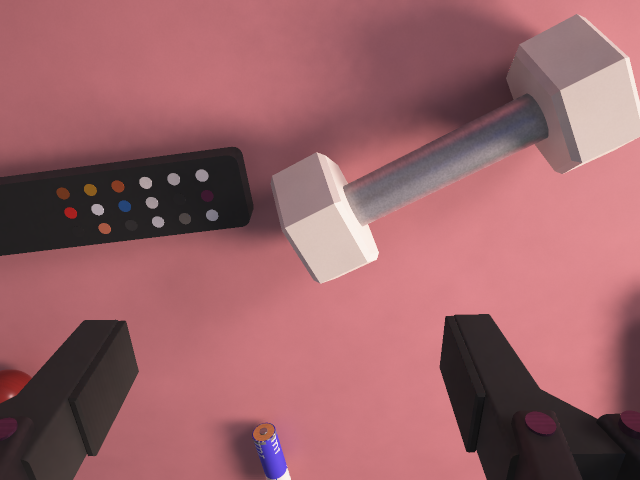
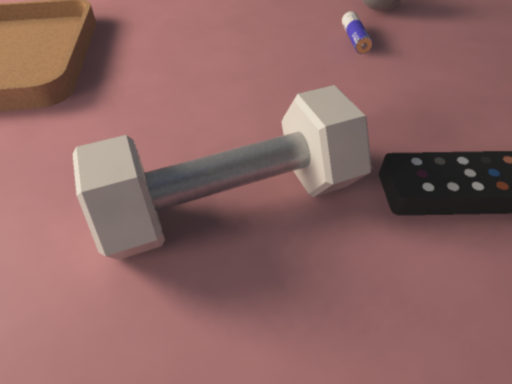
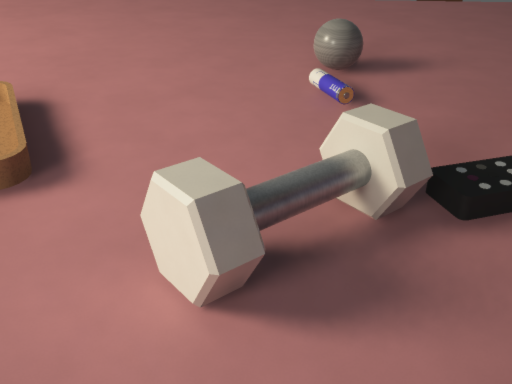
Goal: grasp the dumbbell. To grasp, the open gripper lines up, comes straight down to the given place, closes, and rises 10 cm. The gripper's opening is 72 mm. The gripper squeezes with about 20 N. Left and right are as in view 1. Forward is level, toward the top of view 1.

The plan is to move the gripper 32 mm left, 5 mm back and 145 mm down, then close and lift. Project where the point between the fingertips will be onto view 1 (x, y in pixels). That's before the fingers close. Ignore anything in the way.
(243, 168)

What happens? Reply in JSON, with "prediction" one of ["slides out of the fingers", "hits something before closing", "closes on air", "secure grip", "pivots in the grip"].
{"prediction": "hits something before closing"}

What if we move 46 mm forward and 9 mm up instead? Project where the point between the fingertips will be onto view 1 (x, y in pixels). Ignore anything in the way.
(274, 162)

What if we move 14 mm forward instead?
(284, 294)

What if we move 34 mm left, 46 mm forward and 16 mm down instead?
(130, 128)

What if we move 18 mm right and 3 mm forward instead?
(364, 332)
